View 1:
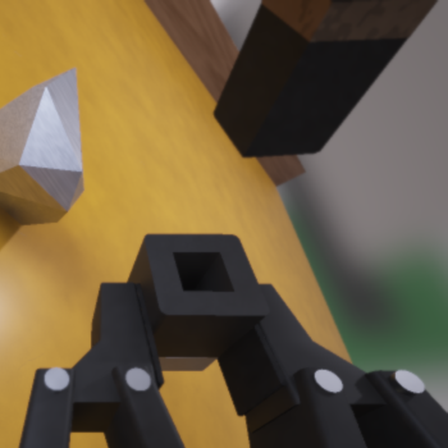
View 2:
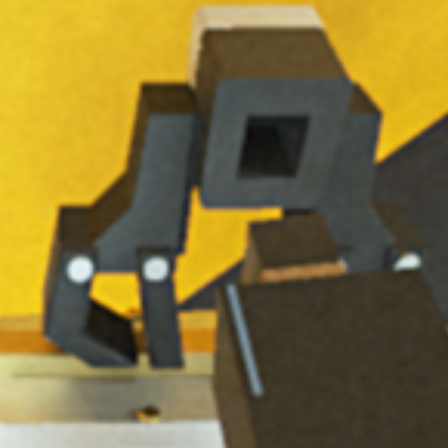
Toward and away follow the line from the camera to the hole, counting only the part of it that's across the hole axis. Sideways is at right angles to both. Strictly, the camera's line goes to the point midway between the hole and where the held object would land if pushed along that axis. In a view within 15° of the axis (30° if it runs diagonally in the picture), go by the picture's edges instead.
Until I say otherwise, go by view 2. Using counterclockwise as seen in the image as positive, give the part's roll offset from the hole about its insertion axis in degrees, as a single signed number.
6.4
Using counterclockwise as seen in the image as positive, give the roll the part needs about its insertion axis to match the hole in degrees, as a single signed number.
-6.4
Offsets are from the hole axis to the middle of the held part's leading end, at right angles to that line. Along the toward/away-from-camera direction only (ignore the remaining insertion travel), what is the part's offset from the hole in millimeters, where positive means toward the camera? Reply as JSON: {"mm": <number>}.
{"mm": 2.3}
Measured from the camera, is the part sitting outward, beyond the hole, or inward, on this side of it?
Inward
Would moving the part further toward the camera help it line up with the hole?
No
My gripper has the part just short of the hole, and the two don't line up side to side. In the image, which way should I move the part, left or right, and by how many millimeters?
Right, 3.9 mm
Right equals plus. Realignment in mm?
3.9 mm
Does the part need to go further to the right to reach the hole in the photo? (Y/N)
Y
